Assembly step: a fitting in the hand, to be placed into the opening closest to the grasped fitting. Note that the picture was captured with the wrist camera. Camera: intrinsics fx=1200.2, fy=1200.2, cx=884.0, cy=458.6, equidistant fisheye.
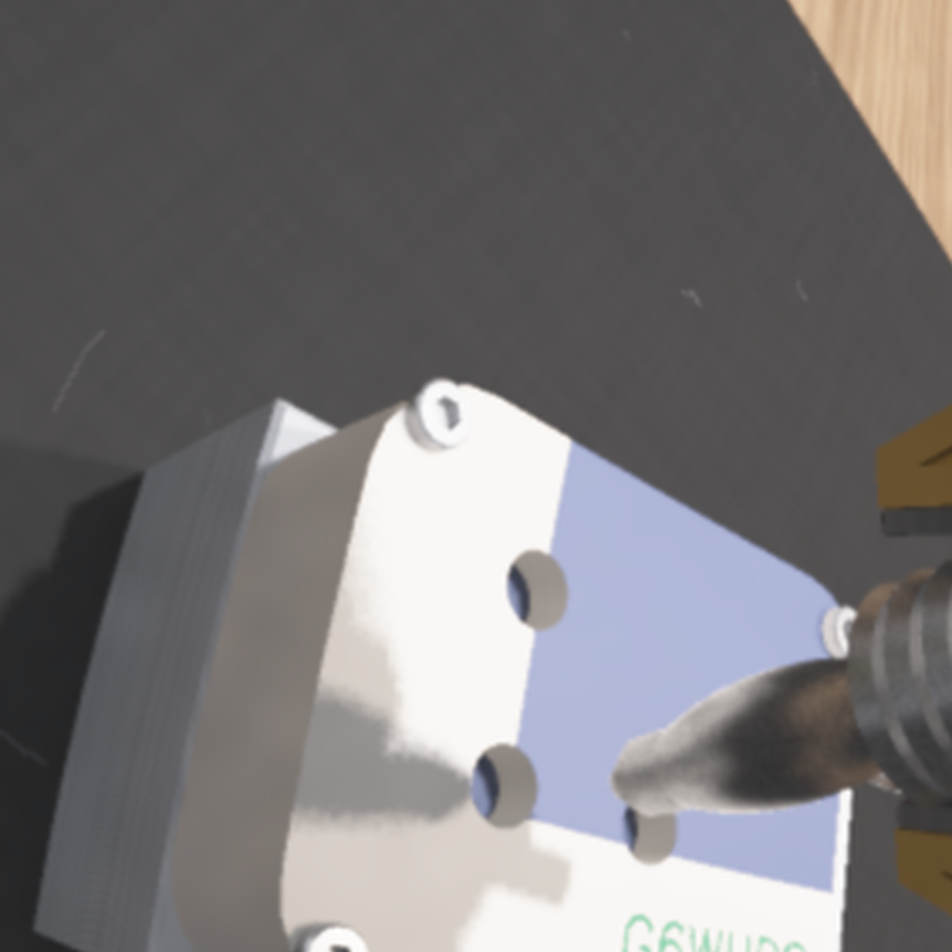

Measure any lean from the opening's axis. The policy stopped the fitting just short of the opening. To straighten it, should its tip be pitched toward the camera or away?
Its tip should be pitched toward the camera.
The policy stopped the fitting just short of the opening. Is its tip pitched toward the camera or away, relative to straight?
Its tip is pitched away from the camera.
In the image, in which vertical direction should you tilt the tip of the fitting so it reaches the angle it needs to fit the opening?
Up
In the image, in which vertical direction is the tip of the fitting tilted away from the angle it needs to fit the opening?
Down
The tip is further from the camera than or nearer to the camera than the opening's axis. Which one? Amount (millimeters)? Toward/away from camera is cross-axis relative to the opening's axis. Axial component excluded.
4.1 mm further
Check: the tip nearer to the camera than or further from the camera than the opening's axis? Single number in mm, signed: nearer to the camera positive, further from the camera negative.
-4.1
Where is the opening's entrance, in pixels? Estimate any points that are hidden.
(504, 786)
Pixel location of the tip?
(623, 783)
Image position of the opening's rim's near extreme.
(470, 786)
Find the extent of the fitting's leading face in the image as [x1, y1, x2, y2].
[609, 766, 637, 801]
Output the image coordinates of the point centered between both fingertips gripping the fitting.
(906, 665)
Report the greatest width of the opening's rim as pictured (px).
87
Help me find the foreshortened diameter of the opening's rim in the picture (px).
67
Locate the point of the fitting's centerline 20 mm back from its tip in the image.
(781, 739)
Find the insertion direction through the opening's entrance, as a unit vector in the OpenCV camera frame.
[-0.83, 0.20, 0.52]
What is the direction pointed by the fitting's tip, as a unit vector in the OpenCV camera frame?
[-0.77, 0.35, 0.54]
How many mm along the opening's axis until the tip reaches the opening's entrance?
12.2 mm
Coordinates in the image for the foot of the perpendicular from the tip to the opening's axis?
(590, 783)
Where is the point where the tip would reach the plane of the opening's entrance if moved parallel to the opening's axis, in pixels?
(537, 786)
